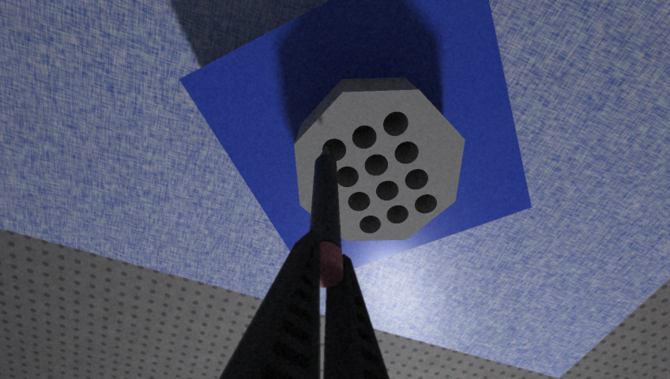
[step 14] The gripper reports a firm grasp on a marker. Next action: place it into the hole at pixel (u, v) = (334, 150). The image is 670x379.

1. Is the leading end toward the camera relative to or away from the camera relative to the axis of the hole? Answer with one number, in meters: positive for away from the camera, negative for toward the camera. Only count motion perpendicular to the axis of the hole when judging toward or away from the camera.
-0.0064

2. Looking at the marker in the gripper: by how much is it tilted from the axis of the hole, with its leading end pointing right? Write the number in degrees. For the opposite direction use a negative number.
-2

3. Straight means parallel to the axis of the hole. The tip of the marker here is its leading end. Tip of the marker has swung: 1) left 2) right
1

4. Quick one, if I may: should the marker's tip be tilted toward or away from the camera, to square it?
Away

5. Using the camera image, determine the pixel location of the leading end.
(325, 147)

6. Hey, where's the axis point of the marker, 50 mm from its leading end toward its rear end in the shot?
(325, 179)

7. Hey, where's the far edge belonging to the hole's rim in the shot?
(333, 161)

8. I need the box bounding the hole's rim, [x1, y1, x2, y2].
[322, 138, 346, 161]

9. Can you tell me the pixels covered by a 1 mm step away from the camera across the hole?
1.2

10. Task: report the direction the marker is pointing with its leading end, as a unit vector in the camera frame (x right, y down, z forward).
[-0.02, -0.49, 0.87]

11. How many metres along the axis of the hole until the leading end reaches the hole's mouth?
0.0117 m

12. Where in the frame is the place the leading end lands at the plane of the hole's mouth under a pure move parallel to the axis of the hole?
(326, 141)

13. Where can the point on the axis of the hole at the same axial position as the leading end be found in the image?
(334, 155)
